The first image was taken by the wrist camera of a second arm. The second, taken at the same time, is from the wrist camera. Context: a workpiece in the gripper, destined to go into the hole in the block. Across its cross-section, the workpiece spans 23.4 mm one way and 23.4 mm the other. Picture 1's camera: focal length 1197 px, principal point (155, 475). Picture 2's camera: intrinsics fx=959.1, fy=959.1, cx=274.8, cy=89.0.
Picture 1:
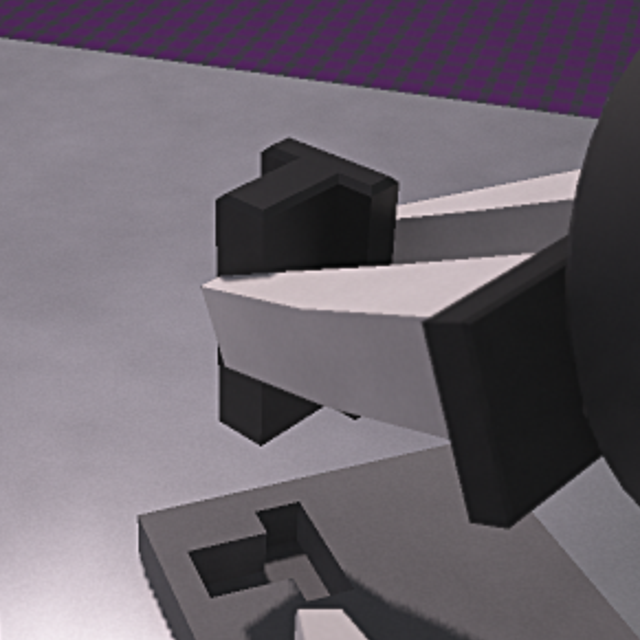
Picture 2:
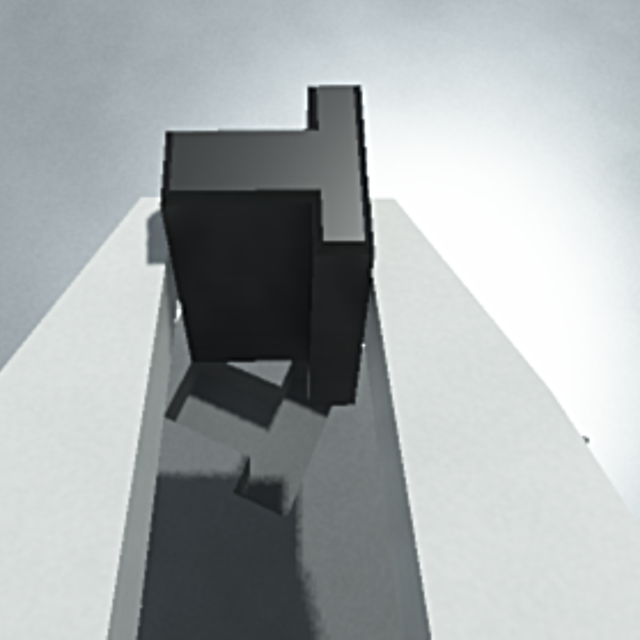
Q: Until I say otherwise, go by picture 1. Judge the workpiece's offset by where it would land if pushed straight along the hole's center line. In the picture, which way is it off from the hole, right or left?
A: right
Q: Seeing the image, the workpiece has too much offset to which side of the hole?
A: The right
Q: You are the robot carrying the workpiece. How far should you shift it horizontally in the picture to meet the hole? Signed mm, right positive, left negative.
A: -2.6 mm
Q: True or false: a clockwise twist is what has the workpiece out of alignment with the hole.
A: False
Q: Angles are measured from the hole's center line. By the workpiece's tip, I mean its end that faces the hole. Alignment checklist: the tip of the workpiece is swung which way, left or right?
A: right
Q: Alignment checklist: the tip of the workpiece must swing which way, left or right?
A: left
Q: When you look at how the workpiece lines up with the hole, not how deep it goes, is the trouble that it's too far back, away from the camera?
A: Yes
